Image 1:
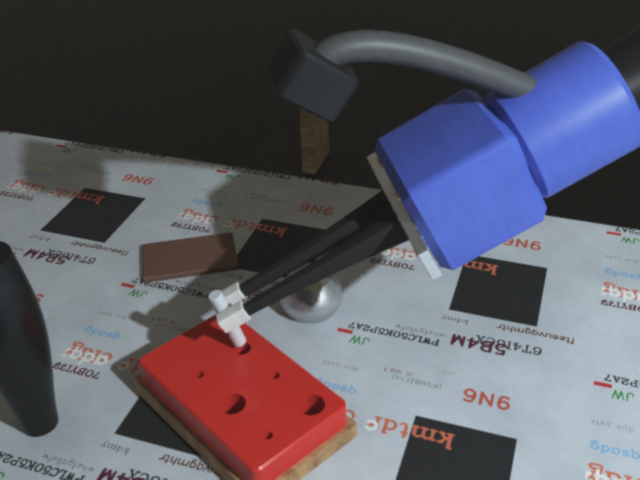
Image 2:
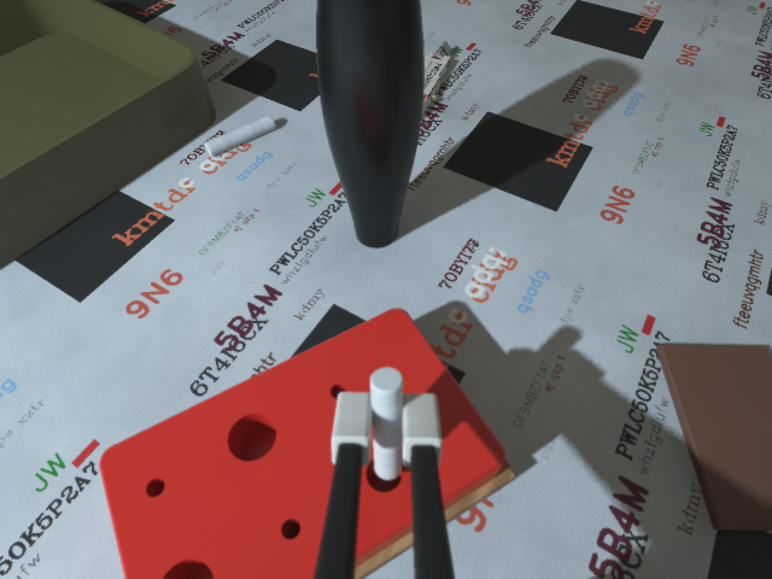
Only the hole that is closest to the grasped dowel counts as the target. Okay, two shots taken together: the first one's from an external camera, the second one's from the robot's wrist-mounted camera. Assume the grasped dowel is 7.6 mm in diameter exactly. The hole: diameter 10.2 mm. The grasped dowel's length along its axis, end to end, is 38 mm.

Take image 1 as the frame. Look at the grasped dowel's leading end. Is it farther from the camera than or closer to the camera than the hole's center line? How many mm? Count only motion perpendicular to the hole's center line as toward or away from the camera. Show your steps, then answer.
Image 1: leading end at (239, 342), hole at (241, 348)
Image 2: leading end at (388, 467), hole at (384, 473)
Let g be the gap along the axis, d the offset away from image 1's camera, and s the offset to the right in image 1
s ≈ -0.7 mm
In image 1 it looks 3.3 mm out along the axis: 0.73 g + 0.69 d = 3.3
In image 2 it looks 1.2 mm across the axis (right is positive): 0.99 d - 0.11 s = 1.2
Solving: g = 3.4 mm, d = 1.1 mm
Final answer: farther, 1.1 mm
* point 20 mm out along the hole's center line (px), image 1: (238, 321)
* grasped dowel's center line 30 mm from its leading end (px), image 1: (220, 305)
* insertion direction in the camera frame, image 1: [0.03, 0.81, 0.59]
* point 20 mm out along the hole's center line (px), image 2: (383, 452)
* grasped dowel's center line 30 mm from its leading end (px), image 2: (387, 400)
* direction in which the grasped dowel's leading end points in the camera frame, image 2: [0.01, 0.77, 0.64]
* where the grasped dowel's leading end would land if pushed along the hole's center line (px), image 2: (388, 471)
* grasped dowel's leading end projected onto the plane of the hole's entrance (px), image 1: (240, 347)

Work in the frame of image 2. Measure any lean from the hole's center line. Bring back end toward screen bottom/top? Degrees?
Toward screen bottom, 15°

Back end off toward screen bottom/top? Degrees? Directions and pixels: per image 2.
Toward screen top, 15°
